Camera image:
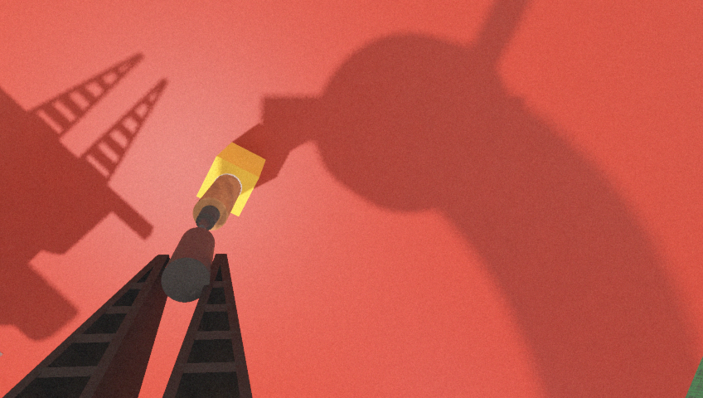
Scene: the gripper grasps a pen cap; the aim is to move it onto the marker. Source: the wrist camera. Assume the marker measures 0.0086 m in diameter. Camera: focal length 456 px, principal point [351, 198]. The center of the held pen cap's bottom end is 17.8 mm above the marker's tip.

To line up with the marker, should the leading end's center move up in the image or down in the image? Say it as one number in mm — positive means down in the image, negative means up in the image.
0
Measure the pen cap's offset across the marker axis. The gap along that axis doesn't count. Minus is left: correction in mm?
-2 mm
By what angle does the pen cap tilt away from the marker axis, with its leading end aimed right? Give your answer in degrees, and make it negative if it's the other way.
-8
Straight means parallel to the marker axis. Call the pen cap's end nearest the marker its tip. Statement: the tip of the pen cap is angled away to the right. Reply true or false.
false
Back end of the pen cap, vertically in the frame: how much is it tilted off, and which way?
8°, up
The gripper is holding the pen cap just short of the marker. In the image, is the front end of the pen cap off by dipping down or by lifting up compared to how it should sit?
down
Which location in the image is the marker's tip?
[201, 227]
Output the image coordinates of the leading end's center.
[197, 243]
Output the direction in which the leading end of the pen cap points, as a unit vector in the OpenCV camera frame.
[-0.26, -0.10, 0.96]
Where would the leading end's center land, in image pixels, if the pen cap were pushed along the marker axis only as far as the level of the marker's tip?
[206, 228]
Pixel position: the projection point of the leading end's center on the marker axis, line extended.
[192, 242]
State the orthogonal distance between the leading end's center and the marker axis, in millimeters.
2
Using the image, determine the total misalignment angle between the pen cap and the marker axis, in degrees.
11
